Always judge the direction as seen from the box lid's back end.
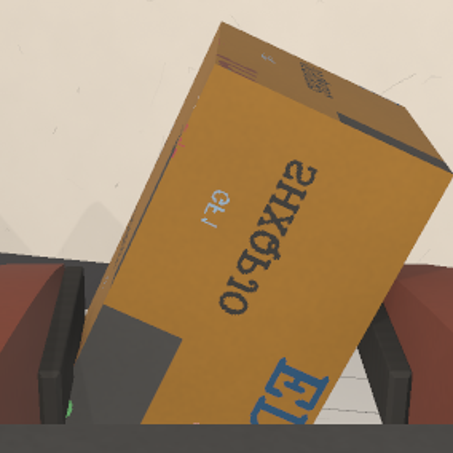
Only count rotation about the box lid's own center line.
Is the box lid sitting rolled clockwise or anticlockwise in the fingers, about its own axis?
clockwise
